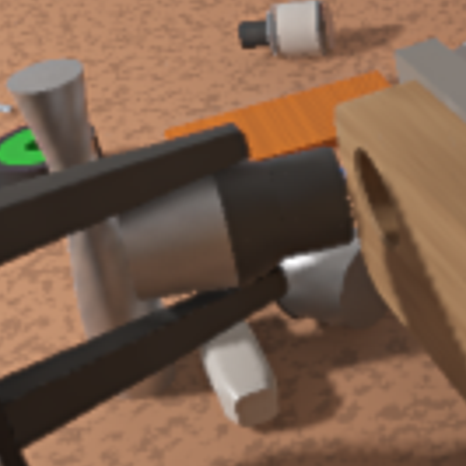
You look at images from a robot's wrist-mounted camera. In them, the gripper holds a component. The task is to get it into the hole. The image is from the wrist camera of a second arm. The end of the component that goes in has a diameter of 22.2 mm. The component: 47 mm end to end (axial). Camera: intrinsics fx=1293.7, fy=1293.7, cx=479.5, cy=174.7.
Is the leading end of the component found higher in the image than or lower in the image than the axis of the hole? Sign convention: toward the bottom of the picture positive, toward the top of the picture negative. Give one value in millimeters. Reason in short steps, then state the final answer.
Tip at [341, 194], hole at [375, 200]
Gap along the axis ≈ 7.6 mm
Pushed straight in, it lands at [373, 183]
Its miss has a component of 16.6 px toward the top of the picture
Scale that way ≈ 4.51 px/mm
Offset = 16.6 / 4.51 = 3.7 mm
Answer: -3.7
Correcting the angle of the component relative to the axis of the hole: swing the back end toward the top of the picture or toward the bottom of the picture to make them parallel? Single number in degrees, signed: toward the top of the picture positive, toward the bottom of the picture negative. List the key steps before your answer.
Tip at [341, 194]
30 mm back along its center line: [205, 227]
If it were straight, that would be at [210, 240]
The difference has a component of 14.5 px toward the top of the picture
At about 4.71 px/mm, that's 14.5 / 4.71 = 3.1 mm
Its back end leans asin(3.1 / 30) = 6° that way, so its tip points toward the bottom of the picture
Answer: -6
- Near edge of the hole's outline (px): [388, 196]
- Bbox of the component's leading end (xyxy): [329, 147, 354, 240]
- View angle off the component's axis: 82 deg
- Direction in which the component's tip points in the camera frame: [0.94, -0.23, 0.24]
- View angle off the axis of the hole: 76 deg
